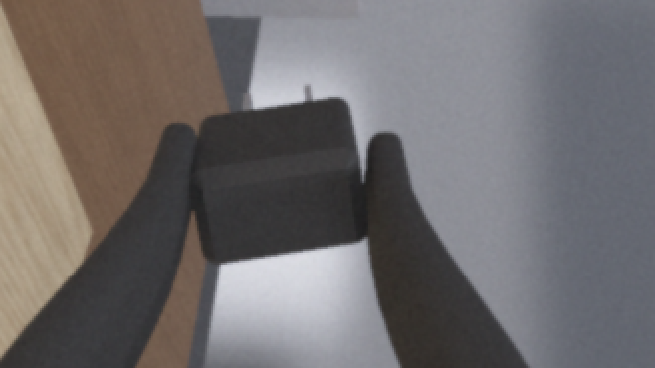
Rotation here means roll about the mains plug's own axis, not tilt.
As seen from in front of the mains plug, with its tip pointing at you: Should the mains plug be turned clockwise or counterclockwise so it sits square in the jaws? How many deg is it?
Counterclockwise, 11°

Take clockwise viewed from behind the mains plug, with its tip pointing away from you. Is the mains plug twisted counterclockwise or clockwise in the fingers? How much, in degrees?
Counterclockwise, 11°

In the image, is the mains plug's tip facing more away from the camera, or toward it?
Away

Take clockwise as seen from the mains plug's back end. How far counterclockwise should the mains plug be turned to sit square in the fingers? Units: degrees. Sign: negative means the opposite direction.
-11

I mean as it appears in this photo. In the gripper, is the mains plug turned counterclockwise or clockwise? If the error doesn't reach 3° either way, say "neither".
Counterclockwise
